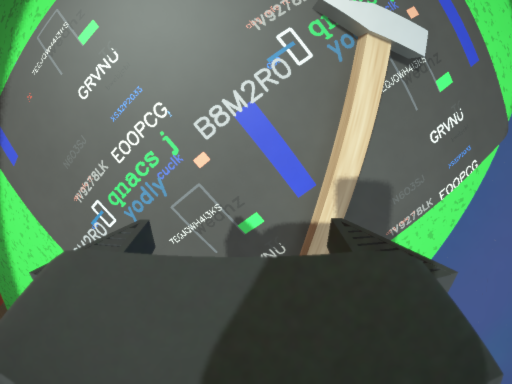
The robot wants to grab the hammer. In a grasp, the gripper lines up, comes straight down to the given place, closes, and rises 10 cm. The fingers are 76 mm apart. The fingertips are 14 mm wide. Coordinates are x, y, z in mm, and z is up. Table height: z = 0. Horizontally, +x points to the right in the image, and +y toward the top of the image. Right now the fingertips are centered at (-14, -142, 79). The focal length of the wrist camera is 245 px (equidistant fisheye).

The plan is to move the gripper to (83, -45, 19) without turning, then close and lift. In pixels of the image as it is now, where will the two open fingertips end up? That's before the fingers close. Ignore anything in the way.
(342, 32) and (437, 55)

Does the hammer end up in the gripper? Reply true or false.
false
